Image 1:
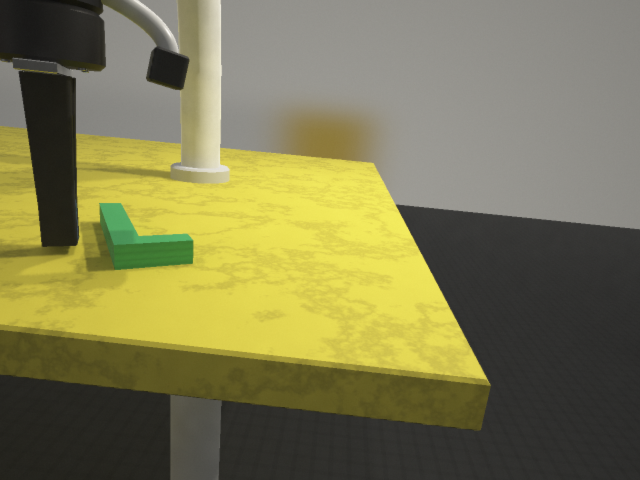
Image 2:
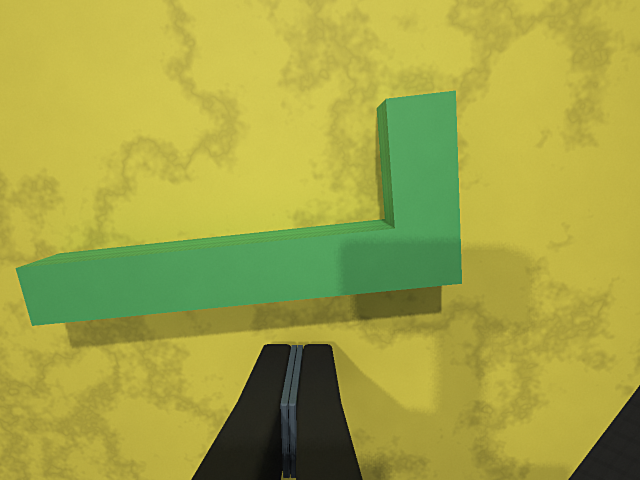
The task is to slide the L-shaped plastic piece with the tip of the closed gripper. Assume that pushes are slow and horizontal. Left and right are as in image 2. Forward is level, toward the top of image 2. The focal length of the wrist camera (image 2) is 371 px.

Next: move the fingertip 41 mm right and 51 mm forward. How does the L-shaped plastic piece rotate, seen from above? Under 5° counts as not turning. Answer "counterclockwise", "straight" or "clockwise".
counterclockwise

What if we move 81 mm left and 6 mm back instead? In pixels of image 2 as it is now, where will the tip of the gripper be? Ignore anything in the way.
[70, 388]

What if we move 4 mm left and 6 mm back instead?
[286, 388]
